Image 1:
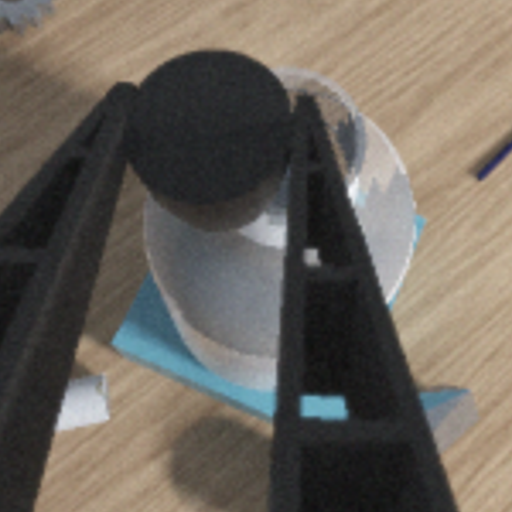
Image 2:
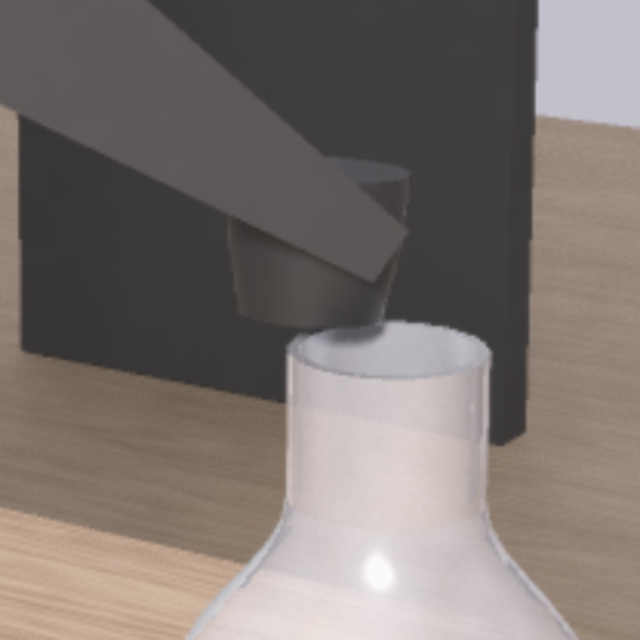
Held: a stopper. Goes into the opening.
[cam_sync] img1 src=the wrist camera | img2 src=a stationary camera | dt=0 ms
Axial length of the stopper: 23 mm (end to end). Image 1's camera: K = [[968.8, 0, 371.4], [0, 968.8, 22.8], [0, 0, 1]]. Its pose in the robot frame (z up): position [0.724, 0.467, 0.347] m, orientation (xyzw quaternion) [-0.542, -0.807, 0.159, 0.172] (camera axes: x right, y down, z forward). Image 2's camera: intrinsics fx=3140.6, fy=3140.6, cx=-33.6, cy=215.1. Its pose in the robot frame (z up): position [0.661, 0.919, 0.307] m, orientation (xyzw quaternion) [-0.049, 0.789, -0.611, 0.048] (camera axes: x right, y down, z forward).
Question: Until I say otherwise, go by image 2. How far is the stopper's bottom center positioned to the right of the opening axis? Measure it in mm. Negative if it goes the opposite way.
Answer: -12
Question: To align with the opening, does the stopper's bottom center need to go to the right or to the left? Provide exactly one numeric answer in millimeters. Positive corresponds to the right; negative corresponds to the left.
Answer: 12
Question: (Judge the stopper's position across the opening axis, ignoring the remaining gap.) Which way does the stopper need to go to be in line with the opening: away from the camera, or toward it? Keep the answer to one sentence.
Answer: It needs to go toward the camera.
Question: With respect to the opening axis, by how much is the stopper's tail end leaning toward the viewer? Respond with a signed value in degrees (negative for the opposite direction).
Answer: -5
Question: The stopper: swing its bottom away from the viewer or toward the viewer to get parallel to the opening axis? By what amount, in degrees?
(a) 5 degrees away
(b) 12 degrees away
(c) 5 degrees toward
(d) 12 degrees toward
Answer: a
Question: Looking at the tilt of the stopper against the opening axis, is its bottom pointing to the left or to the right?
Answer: Left
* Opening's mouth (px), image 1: (288, 139)
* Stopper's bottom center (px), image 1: (222, 174)
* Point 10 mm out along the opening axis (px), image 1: (289, 121)
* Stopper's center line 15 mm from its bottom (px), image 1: (213, 142)
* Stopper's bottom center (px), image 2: (310, 314)
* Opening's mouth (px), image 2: (388, 349)
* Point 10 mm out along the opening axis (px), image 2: (389, 287)
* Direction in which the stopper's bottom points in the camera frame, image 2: [-0.04, 0.99, 0.16]
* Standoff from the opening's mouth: 3 mm
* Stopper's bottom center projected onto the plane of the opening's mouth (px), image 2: (310, 332)
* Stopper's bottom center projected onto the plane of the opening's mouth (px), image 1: (222, 179)
